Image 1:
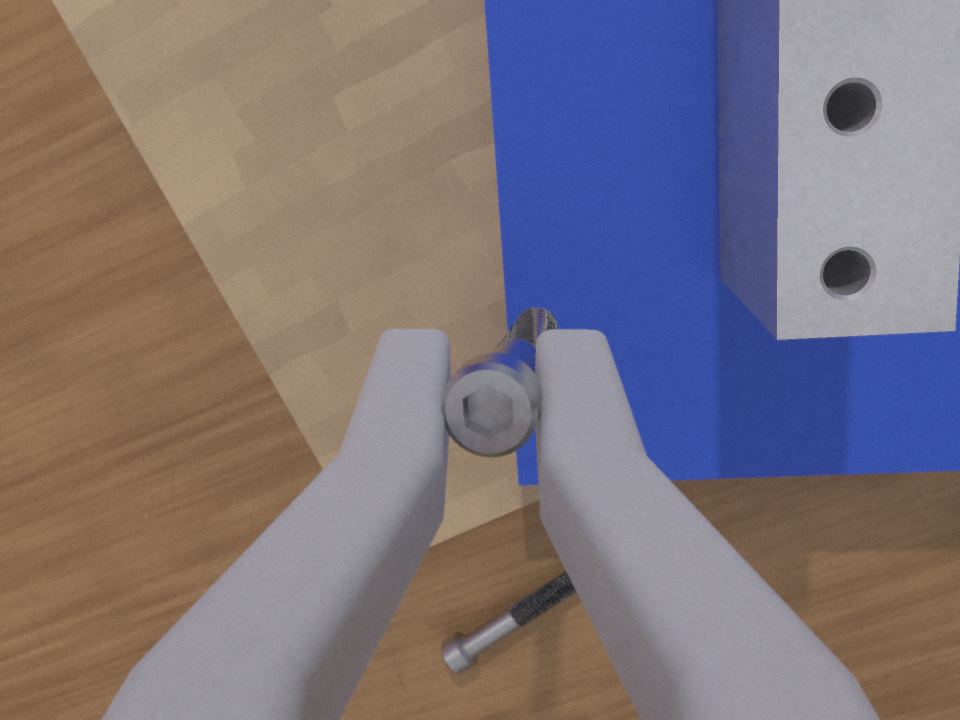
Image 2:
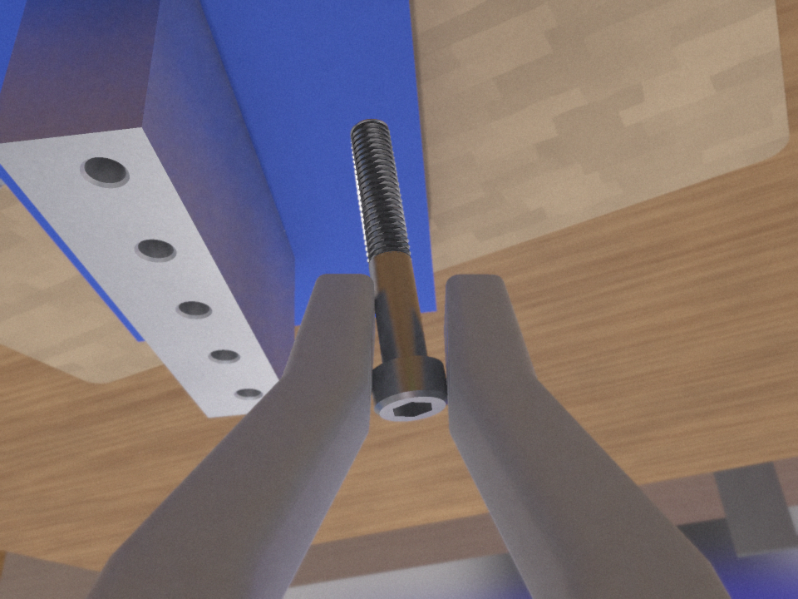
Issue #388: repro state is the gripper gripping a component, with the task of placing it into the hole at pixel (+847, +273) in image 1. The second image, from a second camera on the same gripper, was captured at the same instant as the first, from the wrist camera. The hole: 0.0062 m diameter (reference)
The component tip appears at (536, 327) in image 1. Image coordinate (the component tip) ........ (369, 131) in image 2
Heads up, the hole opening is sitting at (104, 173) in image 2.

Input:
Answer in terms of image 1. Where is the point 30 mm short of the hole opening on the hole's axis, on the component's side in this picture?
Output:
(933, 323)

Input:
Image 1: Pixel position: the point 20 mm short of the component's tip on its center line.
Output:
(519, 357)

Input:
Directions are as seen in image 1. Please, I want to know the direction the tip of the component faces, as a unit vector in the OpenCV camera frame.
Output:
[0.16, -0.22, 0.96]

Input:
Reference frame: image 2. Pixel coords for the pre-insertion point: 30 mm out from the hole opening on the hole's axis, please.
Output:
(75, 342)

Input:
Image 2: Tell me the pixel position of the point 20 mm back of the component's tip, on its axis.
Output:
(387, 244)

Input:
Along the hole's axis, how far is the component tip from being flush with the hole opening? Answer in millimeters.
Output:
2.0 mm

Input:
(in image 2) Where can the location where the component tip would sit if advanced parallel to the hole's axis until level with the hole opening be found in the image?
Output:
(368, 121)

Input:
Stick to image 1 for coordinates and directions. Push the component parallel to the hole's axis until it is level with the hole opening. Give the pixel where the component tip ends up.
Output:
(537, 324)

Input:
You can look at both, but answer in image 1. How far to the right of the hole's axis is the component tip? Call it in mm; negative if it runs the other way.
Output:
-41.9

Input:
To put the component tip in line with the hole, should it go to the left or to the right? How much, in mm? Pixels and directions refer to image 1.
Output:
41.9 mm right

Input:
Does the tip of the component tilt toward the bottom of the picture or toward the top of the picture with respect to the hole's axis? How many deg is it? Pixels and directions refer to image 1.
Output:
3° down

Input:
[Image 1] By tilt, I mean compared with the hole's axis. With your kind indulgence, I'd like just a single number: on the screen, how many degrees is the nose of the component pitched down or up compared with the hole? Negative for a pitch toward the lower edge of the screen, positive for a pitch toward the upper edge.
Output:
-3°

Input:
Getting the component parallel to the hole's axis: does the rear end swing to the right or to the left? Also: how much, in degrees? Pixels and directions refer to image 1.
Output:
4° right

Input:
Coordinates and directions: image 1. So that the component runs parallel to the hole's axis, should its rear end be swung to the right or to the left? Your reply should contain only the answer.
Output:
right

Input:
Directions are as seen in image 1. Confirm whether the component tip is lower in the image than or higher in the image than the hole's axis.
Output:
lower
